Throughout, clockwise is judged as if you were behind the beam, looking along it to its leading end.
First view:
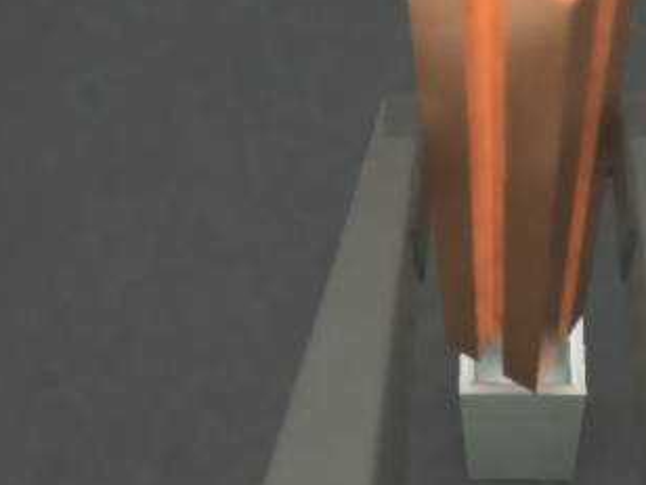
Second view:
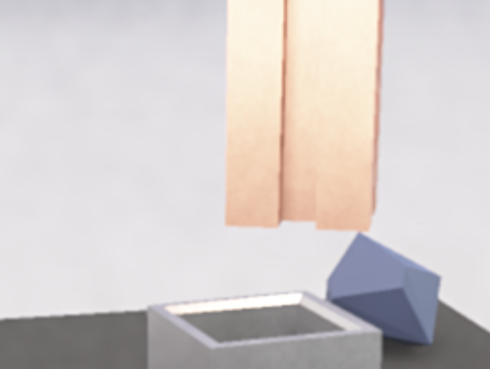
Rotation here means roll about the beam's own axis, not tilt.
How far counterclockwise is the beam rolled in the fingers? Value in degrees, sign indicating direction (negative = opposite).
-29
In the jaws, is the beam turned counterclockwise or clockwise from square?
clockwise
